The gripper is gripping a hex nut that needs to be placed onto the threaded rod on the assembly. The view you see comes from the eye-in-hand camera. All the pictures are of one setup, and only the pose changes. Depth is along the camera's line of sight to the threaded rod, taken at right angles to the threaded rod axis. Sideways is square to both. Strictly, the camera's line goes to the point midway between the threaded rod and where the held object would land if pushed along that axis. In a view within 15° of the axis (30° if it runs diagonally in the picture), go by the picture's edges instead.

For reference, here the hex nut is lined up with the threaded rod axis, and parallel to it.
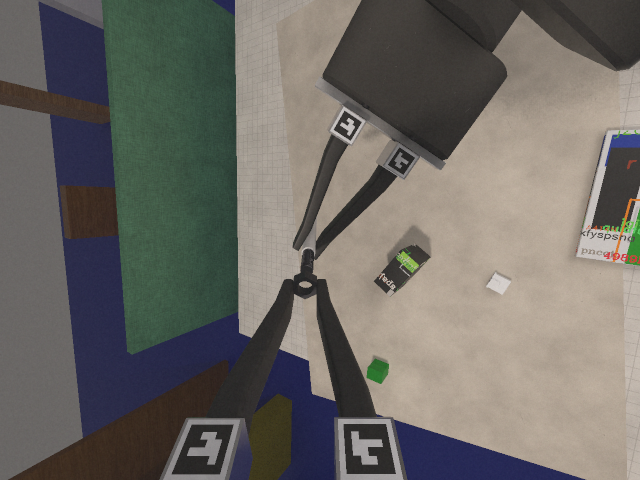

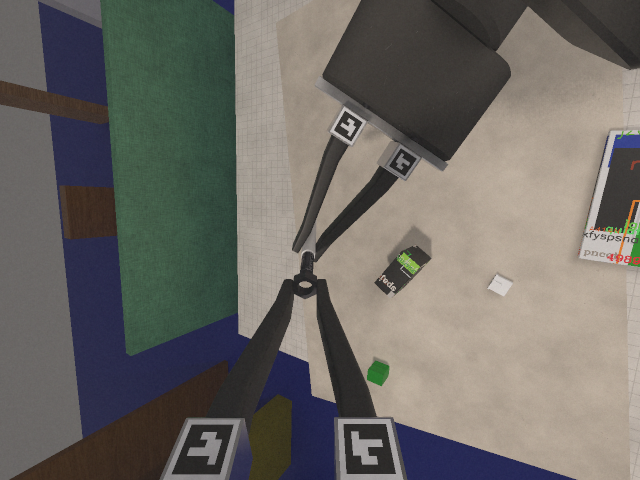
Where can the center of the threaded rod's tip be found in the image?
[306, 274]

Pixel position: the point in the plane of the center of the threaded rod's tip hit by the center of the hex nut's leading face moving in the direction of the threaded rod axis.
[306, 274]

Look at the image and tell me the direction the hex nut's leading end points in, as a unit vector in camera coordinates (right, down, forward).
[0.01, -0.43, 0.90]

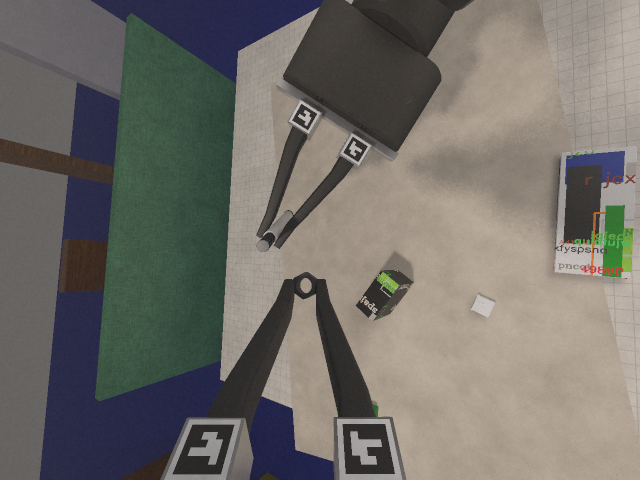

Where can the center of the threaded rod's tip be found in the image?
[262, 246]

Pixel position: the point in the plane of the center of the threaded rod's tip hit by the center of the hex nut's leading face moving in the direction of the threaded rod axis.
[308, 276]

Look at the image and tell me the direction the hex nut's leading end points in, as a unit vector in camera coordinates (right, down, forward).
[0.26, 0.12, 0.96]

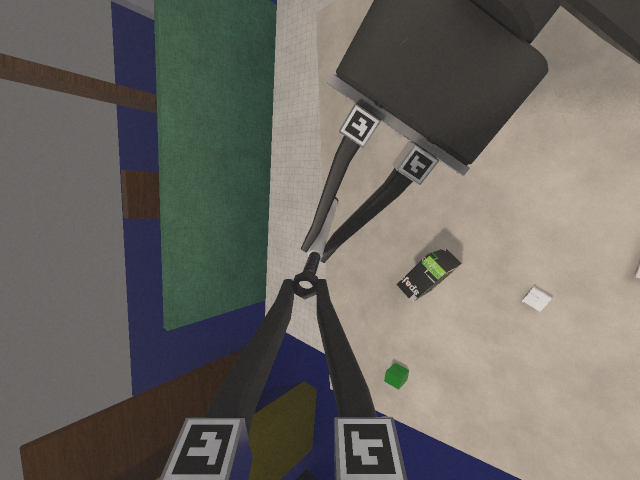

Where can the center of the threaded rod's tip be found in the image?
[308, 275]

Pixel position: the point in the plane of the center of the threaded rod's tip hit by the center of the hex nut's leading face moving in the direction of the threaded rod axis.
[308, 275]

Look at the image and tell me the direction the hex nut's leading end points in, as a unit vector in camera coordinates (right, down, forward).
[0.09, -0.36, 0.93]

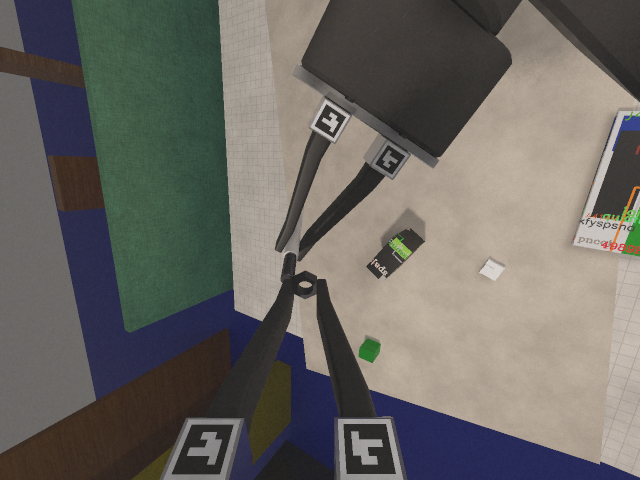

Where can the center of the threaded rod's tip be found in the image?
[287, 279]

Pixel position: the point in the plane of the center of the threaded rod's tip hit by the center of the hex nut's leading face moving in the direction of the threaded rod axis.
[305, 279]

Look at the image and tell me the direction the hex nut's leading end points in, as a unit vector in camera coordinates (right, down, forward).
[0.01, -0.43, 0.90]

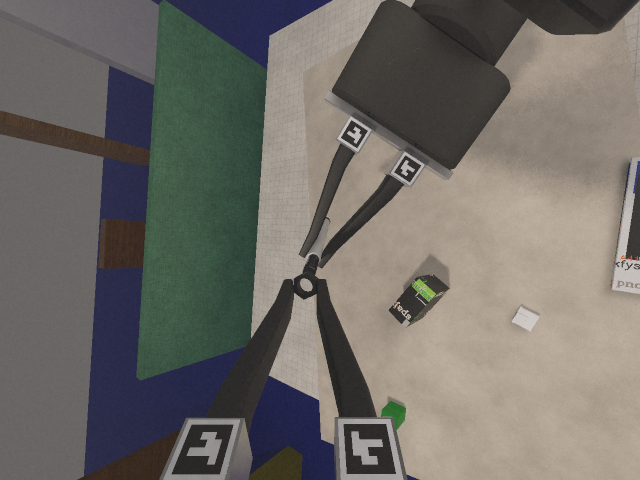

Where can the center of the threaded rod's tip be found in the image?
[309, 272]

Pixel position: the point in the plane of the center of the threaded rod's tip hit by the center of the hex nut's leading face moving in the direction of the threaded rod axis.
[309, 278]

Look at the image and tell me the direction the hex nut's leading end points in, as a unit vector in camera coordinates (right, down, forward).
[0.21, -0.08, 0.97]

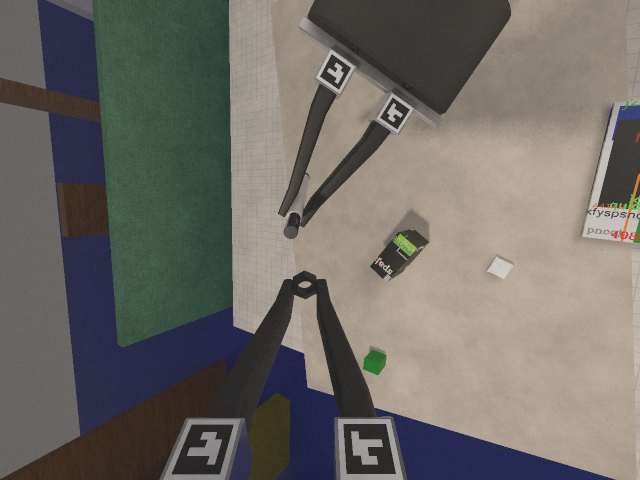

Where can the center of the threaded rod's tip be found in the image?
[290, 232]

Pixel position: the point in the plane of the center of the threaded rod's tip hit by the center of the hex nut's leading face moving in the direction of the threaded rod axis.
[305, 275]

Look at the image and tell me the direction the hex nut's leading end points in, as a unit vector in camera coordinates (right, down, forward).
[-0.12, -0.43, 0.90]

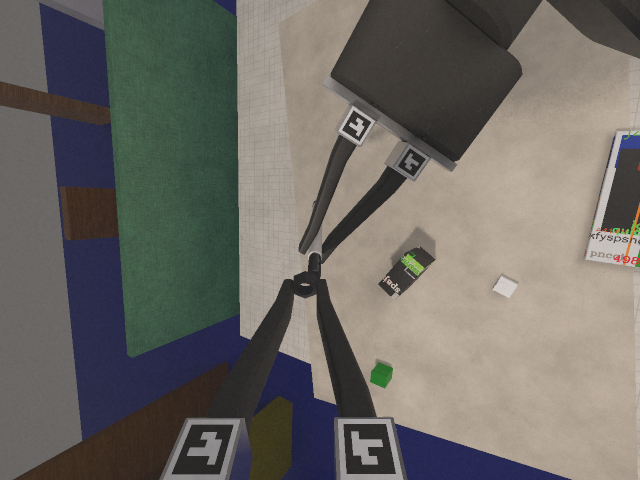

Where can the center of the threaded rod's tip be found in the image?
[314, 276]

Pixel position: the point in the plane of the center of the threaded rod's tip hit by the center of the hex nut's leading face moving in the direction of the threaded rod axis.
[306, 275]

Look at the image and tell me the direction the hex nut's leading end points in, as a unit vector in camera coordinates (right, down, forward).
[0.01, -0.59, 0.81]
